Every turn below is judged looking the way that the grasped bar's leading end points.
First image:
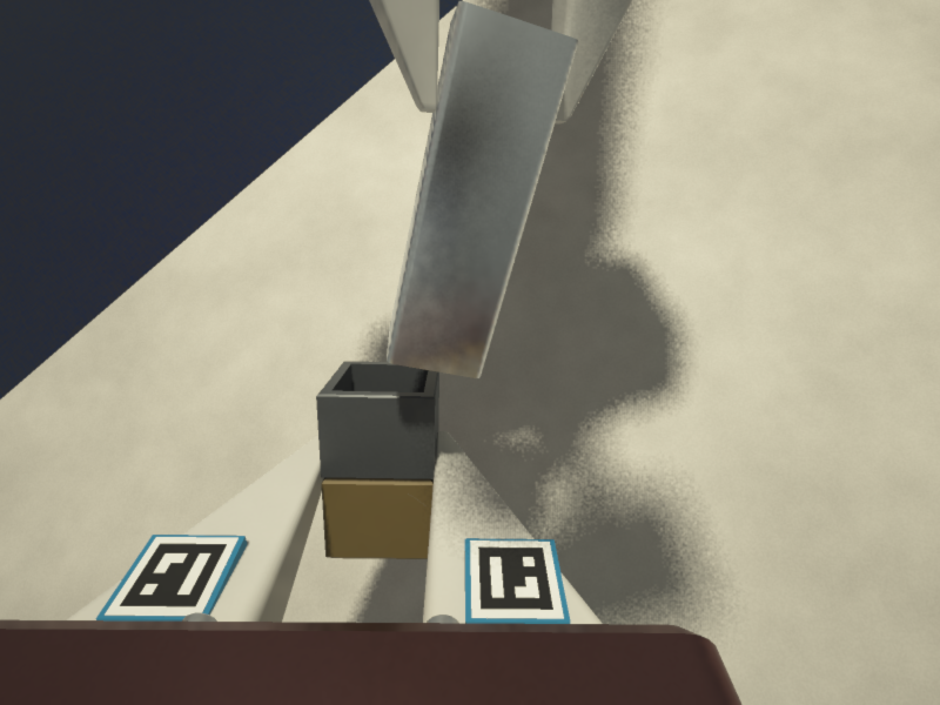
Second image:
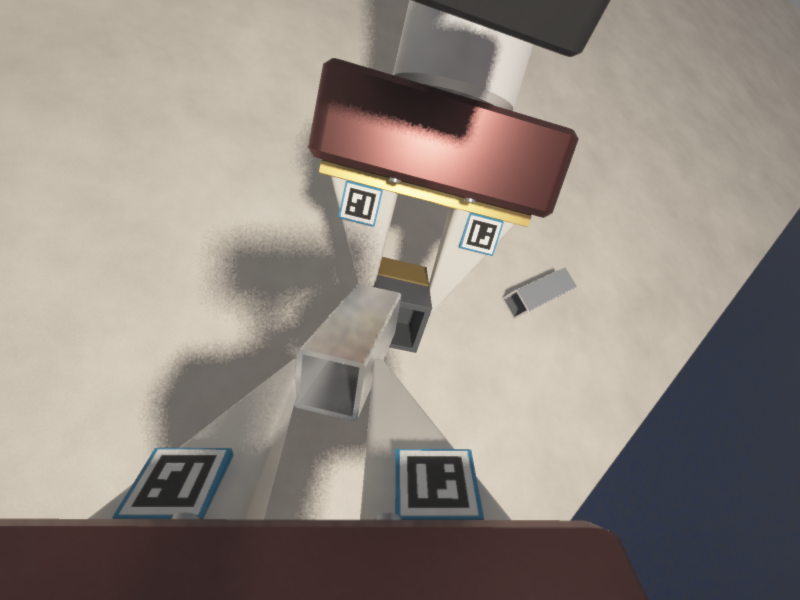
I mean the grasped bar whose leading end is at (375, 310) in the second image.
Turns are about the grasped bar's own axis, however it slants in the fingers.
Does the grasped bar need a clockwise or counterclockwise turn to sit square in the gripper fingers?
counterclockwise
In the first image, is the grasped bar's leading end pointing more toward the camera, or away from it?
away
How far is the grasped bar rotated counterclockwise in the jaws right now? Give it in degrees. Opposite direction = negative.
-8.6
